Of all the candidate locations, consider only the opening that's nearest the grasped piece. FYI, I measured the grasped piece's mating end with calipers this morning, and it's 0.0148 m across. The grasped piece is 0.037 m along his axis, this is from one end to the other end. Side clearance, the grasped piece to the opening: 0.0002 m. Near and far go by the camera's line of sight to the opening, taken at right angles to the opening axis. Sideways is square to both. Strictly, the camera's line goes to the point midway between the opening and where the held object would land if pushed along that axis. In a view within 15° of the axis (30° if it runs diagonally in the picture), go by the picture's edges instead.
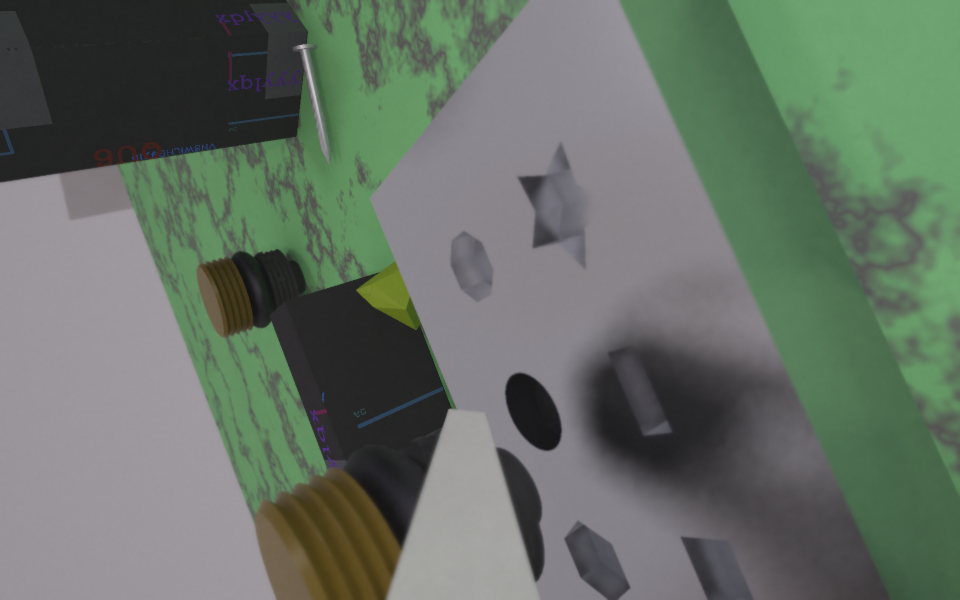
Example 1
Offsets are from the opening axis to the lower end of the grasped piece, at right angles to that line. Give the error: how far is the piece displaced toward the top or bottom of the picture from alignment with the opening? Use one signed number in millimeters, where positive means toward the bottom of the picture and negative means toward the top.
+9.4 mm
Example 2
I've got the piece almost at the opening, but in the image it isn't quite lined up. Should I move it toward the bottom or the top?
top
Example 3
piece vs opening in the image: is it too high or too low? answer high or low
low
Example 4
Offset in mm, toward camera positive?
1.6 mm
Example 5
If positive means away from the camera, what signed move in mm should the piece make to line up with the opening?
+1.6 mm
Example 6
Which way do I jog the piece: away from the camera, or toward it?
away
